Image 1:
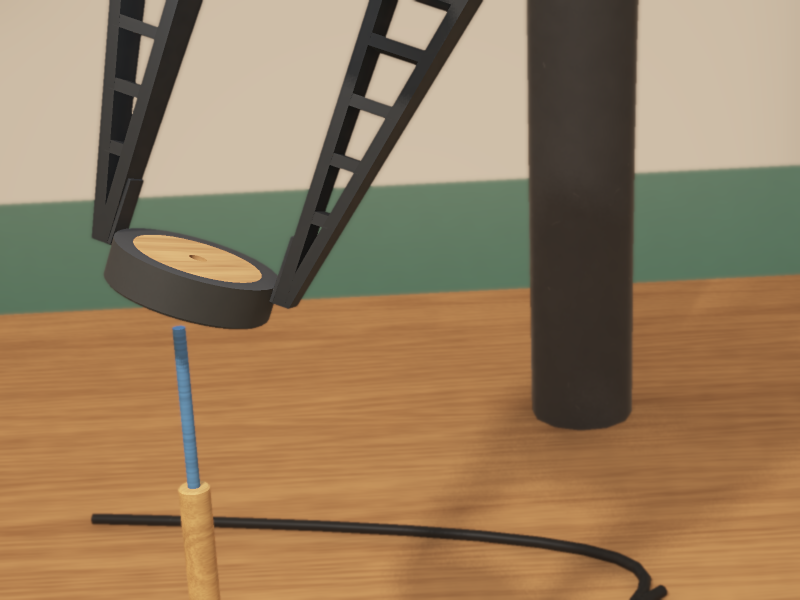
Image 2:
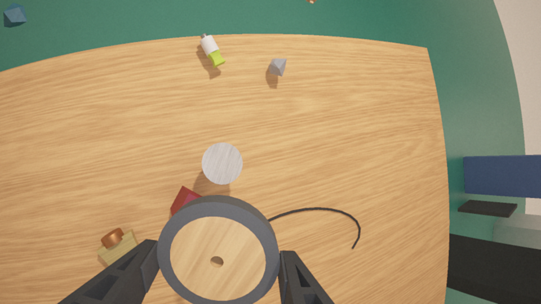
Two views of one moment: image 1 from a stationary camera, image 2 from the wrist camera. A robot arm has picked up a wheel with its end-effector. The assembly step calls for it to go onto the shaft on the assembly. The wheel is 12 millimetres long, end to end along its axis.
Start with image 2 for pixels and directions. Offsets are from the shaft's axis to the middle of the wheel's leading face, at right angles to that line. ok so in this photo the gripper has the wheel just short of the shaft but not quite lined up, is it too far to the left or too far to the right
too far to the left

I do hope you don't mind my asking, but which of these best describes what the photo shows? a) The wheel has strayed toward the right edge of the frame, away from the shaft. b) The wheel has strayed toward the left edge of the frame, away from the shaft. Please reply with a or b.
b

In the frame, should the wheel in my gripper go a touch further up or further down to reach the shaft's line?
down

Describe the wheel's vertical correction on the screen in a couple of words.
Move it down

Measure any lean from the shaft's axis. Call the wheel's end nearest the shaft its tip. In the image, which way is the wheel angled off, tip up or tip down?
Tip up

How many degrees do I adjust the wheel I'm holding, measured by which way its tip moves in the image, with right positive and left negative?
-19°

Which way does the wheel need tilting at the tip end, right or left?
Left
